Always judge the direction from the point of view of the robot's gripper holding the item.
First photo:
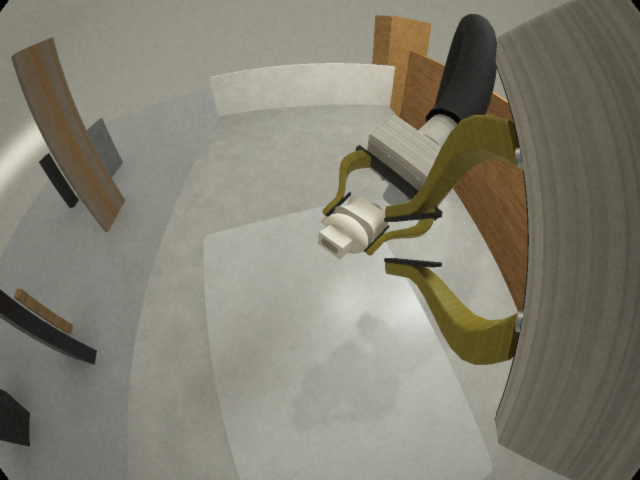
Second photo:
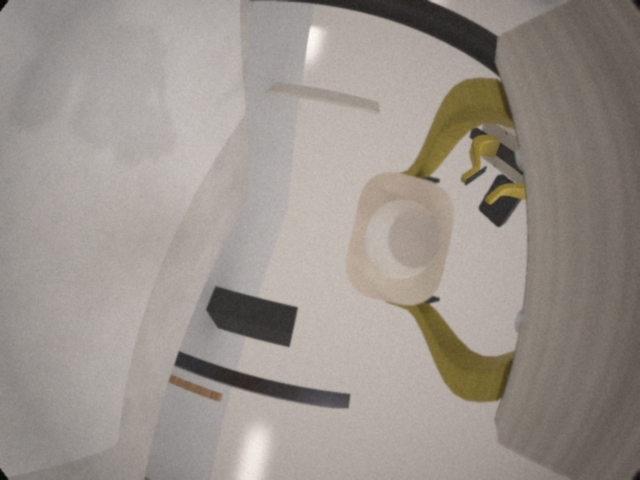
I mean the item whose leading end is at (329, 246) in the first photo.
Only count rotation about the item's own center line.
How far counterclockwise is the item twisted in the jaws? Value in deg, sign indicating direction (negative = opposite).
-13
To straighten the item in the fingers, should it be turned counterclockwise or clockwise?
counterclockwise
